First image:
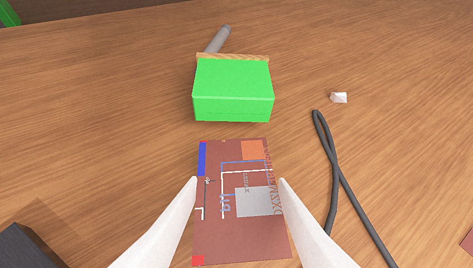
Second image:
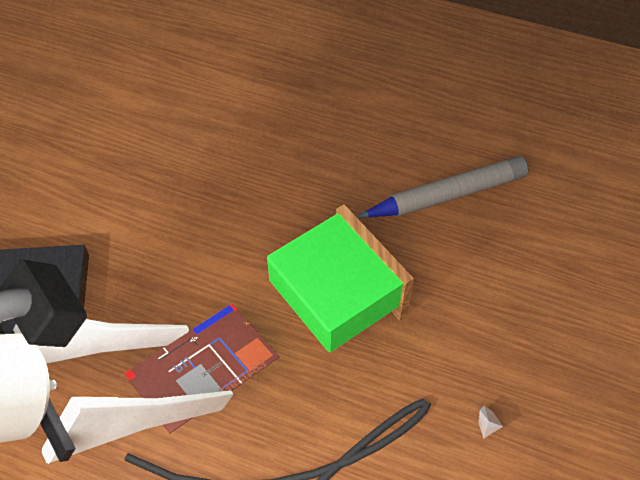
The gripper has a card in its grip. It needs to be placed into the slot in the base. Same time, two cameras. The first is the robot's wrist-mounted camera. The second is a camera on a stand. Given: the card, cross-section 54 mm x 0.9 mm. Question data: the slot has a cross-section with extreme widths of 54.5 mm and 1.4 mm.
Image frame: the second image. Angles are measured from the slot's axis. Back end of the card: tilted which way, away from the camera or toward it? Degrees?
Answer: Toward the camera, 4°

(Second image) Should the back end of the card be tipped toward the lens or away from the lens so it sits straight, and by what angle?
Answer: Away from the lens, 4°

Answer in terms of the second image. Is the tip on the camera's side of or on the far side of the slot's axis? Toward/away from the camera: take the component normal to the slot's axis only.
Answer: Camera's side

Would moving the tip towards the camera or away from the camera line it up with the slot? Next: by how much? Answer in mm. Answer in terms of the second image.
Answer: 3.0 mm away

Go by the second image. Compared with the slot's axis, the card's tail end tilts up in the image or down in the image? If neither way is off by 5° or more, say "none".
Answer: none

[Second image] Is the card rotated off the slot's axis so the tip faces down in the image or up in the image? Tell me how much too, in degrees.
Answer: 1° up

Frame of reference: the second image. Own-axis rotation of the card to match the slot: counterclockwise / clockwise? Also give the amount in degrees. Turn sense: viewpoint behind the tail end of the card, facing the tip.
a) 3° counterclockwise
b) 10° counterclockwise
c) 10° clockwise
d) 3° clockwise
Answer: d

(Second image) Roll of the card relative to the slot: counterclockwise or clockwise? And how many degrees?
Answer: 3° counterclockwise

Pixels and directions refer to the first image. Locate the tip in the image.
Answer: (232, 139)

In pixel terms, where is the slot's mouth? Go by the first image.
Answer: (235, 113)

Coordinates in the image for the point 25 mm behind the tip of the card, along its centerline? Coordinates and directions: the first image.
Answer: (234, 165)

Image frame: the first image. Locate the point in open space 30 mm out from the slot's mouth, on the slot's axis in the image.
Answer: (236, 138)

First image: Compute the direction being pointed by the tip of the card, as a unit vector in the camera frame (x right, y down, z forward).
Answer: [-0.07, -0.74, 0.67]

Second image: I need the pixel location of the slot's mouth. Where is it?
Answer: (299, 310)

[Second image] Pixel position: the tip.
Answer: (255, 329)

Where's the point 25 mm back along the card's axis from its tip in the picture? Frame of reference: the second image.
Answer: (225, 350)

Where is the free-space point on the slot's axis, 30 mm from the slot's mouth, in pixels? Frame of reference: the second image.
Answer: (263, 333)

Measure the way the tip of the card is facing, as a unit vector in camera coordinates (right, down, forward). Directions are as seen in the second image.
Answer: [0.78, -0.50, 0.38]

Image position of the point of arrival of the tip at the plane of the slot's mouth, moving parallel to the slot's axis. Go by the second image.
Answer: (296, 303)

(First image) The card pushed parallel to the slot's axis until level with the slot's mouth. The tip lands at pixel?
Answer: (232, 109)
